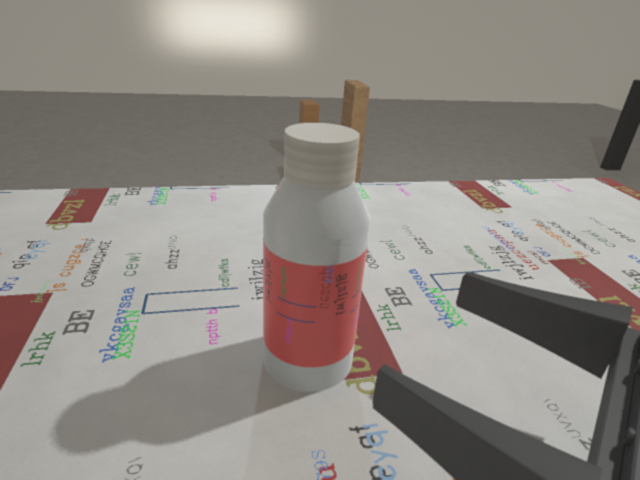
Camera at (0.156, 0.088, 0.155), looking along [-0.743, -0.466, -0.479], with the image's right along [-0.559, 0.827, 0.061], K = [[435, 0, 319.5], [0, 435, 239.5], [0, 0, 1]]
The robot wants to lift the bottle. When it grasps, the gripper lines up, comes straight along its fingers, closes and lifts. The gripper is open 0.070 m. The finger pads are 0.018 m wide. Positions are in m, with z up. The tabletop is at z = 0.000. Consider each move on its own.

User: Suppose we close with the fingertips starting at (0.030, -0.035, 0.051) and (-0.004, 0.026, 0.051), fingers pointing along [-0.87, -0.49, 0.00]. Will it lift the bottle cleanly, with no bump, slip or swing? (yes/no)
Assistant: yes

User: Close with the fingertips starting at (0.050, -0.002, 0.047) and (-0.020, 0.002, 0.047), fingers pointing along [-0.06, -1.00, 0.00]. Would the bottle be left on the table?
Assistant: No

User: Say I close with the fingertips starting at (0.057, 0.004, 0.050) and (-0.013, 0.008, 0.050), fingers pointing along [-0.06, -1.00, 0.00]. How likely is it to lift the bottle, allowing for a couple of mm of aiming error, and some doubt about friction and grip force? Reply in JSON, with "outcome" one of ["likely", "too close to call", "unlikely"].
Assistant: {"outcome": "likely"}

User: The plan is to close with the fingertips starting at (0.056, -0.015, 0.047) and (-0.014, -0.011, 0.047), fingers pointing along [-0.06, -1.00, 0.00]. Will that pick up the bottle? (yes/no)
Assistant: yes

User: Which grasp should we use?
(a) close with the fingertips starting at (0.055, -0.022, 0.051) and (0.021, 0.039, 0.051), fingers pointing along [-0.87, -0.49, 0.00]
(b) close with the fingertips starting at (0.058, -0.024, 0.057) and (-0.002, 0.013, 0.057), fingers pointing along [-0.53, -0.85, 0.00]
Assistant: (b)

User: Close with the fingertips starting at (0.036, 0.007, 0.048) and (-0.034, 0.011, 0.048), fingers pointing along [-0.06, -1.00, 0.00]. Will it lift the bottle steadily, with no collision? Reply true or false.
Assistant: false

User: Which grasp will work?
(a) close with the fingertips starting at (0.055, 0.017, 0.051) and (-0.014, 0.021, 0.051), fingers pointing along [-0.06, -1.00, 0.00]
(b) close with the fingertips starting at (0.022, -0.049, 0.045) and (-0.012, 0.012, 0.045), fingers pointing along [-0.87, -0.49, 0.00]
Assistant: (b)
